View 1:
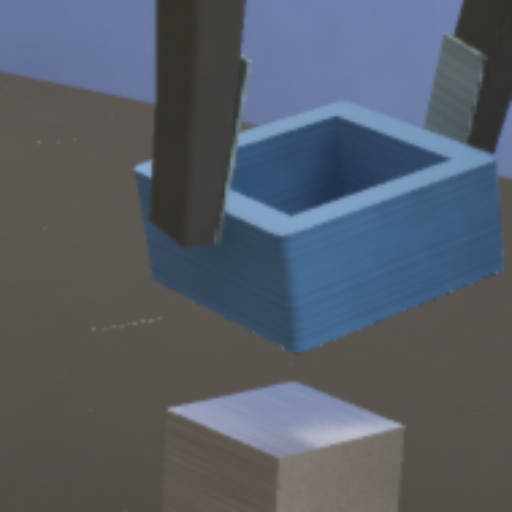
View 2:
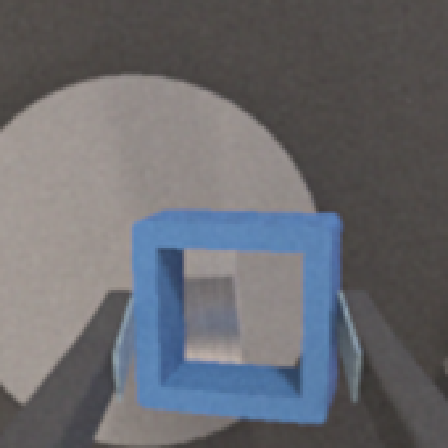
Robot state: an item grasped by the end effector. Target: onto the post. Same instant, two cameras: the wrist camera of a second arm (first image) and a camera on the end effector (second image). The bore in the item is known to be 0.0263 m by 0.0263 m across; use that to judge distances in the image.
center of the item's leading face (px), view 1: (327, 274)
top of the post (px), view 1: (286, 417)
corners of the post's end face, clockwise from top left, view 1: (166, 408), (293, 381), (404, 425), (279, 458)
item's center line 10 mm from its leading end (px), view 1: (320, 207)
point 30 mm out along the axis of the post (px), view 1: (301, 196)
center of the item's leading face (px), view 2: (248, 300)
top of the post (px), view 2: (188, 330)
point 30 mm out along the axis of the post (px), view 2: (178, 373)
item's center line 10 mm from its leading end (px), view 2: (237, 314)
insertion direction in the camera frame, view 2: [0.00, -0.11, 0.99]
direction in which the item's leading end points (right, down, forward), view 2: [0.23, -0.13, 0.96]
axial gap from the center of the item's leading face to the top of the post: 15.7 mm
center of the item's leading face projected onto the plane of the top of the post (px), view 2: (247, 284)
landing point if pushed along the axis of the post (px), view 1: (320, 382)
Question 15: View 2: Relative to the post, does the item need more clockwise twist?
No.
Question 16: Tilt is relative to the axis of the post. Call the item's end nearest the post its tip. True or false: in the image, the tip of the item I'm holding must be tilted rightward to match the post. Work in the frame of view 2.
False
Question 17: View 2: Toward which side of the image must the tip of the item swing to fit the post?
Left
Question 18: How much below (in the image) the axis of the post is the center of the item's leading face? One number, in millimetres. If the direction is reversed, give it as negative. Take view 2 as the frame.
-10.4
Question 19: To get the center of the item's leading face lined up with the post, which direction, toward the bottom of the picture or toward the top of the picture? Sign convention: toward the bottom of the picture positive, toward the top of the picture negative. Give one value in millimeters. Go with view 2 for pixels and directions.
+10.4
